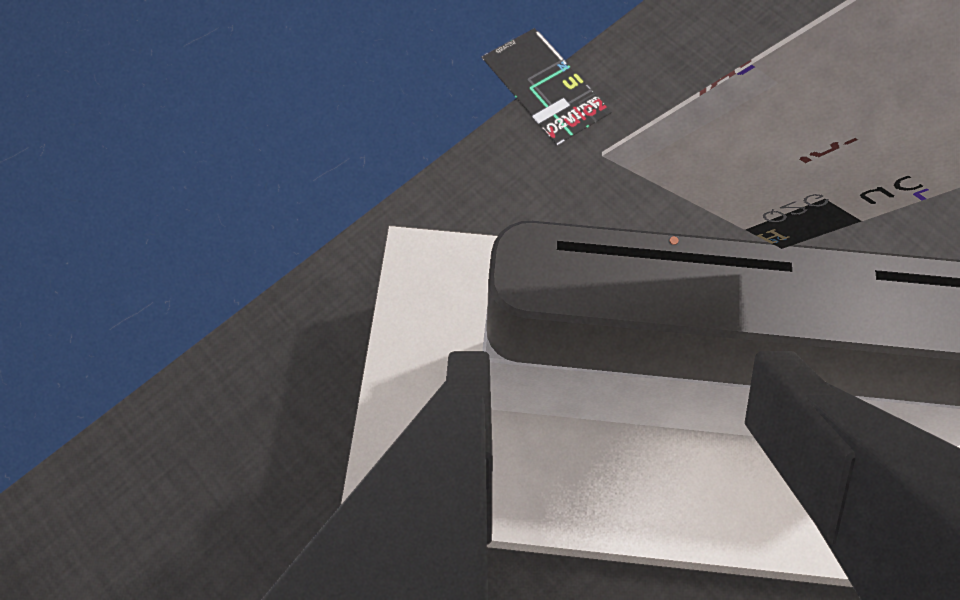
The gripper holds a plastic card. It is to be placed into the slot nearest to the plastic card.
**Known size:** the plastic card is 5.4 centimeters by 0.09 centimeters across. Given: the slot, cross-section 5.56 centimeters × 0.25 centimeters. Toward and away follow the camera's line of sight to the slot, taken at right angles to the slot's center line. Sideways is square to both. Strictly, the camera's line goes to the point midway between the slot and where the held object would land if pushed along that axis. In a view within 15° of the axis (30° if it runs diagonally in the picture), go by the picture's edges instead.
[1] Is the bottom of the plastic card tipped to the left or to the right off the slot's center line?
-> left
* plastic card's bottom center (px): [699, 205]
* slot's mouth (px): [673, 256]
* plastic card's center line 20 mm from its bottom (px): [789, 165]
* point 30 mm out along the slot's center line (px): [715, 189]
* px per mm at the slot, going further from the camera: 3.7
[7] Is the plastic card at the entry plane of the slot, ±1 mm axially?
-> no
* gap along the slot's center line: 23.7 mm
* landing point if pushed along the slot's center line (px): [668, 255]
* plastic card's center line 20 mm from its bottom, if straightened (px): [734, 148]
